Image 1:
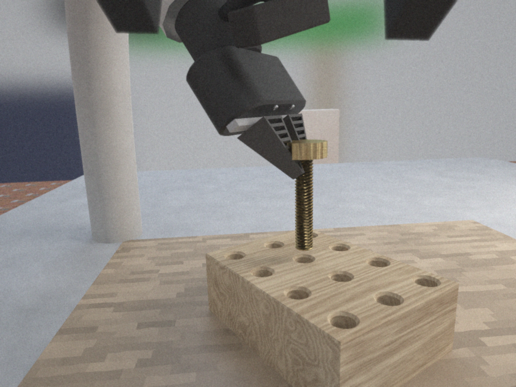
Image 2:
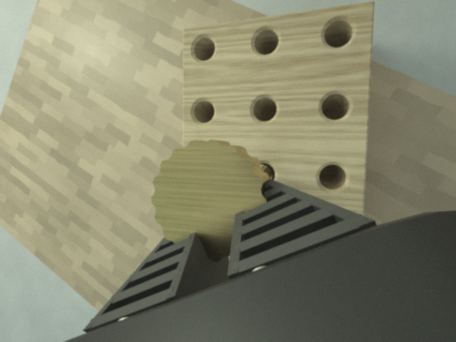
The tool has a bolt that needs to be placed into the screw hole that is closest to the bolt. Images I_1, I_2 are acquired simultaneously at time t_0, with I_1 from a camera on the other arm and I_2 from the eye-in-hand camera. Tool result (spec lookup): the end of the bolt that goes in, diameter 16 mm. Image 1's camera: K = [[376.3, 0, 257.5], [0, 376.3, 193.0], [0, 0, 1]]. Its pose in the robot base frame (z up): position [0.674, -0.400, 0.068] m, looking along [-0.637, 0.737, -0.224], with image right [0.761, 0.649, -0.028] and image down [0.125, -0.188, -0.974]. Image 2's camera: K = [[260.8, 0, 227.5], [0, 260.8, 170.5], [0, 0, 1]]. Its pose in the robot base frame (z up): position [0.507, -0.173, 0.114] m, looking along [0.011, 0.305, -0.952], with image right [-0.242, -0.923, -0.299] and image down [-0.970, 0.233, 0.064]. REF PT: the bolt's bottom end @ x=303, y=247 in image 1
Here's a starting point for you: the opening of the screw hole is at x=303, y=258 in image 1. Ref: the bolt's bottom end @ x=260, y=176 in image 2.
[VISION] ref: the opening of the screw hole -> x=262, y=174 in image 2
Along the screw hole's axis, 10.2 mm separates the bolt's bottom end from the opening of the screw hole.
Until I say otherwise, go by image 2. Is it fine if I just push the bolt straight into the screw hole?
Yes. It's lined up and straight, so guide it straight in.
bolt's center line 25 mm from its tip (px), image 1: x=304, y=220
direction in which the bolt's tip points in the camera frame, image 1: [0.03, 0.97, 0.22]
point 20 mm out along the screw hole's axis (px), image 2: x=257, y=177
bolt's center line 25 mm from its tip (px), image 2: x=251, y=179
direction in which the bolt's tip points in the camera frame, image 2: [0.30, -0.07, 0.95]
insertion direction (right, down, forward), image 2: [0.30, -0.06, 0.95]
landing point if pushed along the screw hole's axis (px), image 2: x=262, y=174
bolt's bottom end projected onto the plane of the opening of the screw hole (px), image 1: x=303, y=258
